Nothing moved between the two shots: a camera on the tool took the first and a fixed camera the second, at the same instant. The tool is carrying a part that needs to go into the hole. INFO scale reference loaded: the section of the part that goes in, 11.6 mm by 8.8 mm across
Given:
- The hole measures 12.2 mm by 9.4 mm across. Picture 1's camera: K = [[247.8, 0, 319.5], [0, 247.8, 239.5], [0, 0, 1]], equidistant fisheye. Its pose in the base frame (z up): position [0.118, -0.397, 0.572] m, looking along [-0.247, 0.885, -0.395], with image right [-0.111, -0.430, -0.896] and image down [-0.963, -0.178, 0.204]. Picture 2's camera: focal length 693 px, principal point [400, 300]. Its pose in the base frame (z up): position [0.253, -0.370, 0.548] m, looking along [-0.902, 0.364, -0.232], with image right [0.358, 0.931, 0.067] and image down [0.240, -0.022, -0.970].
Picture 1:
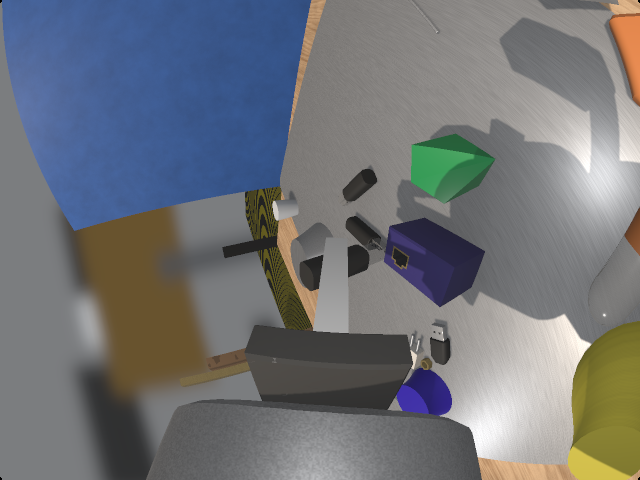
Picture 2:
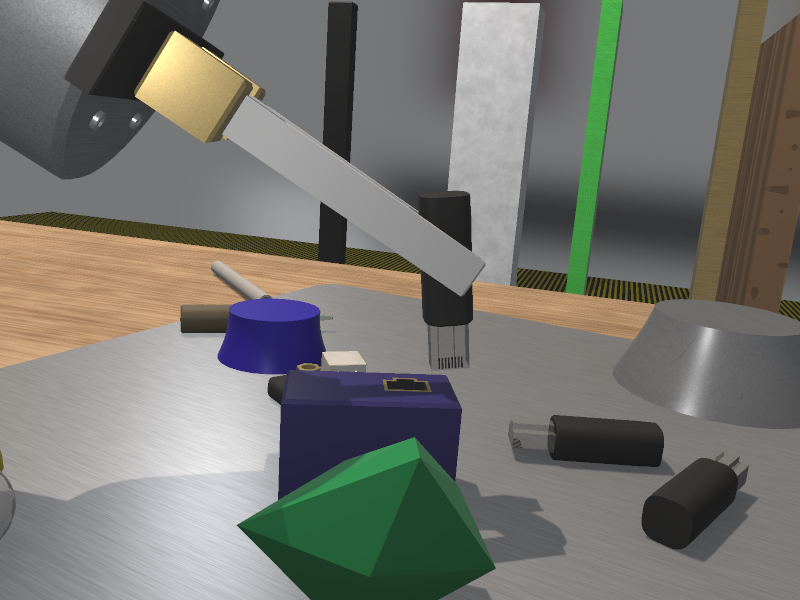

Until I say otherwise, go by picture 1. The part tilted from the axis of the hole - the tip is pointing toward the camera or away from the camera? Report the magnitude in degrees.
away, 6°
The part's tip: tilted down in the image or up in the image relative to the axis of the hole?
up
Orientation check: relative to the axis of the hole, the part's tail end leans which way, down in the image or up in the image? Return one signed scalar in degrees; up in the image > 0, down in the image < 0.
-3
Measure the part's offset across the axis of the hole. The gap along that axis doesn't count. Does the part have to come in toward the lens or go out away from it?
in
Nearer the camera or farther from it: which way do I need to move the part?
Nearer the camera.
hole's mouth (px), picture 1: [400, 257]
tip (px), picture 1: [378, 250]
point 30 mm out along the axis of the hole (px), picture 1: [360, 270]
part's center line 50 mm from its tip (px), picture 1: [310, 275]
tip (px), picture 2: [448, 365]
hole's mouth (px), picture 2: [406, 385]
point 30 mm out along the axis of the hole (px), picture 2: [413, 291]
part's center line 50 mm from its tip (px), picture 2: [444, 203]
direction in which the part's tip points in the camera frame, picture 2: [0.05, 0.96, 0.27]
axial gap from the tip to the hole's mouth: 6.8 mm
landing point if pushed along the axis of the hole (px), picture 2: [447, 386]
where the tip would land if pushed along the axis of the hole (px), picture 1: [387, 248]
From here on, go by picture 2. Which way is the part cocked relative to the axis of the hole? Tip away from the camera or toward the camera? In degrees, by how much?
away, 3°
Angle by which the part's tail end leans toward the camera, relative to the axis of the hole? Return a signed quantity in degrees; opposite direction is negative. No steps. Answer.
+3
